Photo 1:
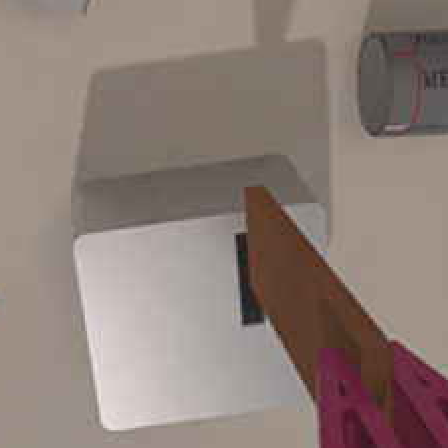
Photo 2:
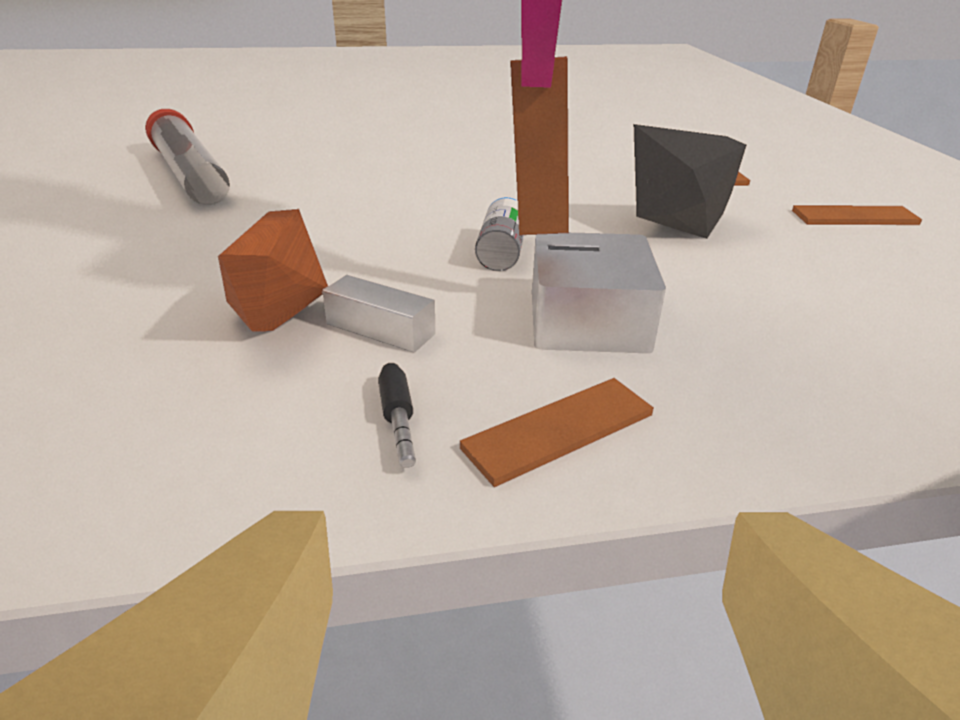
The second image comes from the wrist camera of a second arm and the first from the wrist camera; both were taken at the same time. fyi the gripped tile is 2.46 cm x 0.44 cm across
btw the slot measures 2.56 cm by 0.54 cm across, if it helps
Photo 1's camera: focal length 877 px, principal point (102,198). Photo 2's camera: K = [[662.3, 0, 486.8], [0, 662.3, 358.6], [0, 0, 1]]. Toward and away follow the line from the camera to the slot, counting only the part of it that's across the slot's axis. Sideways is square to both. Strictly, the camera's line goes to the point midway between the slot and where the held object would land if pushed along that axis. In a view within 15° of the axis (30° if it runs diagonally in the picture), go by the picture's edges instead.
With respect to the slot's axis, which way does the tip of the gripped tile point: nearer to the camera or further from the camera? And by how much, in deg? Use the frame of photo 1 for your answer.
Further, 5°
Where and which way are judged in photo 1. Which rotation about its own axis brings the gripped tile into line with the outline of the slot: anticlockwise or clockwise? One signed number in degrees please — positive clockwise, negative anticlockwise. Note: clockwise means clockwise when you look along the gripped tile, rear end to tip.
-1
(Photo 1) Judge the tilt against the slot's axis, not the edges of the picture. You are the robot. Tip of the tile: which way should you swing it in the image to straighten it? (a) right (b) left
a
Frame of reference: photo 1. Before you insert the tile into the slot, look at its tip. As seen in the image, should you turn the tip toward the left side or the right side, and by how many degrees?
The right side, 2 degrees
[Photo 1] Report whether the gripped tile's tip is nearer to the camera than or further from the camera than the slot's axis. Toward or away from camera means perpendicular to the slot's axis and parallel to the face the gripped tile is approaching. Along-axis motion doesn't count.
Nearer
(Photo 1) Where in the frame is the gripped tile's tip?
(256,236)
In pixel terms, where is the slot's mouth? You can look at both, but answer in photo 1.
(250,280)
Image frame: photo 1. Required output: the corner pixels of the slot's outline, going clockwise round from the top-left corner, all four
(236,235), (258,231), (264,323), (243,326)
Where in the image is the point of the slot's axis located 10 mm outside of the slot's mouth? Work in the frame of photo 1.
(259,300)
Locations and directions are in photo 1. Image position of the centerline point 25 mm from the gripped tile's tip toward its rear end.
(283,277)
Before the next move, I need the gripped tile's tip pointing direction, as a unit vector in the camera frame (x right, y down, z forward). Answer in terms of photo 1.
[-0.05, -0.29, 0.95]
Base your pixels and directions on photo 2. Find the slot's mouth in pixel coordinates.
(573,247)
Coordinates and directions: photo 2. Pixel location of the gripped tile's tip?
(543,232)
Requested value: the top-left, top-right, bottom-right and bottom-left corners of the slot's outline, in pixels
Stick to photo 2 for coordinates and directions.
(547,244), (598,246), (599,251), (548,249)
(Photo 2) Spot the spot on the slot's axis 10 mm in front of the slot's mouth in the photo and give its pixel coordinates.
(575,229)
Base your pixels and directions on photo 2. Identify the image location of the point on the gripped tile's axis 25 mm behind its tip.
(542,183)
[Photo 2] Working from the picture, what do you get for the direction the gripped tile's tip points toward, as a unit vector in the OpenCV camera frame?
[0.08, 0.83, 0.55]
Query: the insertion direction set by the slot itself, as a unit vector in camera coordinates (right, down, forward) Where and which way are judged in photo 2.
[-0.02, 0.82, 0.57]
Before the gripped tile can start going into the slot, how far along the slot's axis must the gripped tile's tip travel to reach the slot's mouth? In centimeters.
0.71 cm
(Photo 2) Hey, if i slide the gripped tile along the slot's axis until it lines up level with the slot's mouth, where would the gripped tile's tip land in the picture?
(542,246)
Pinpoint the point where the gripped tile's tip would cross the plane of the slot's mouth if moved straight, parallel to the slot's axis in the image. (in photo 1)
(250,223)
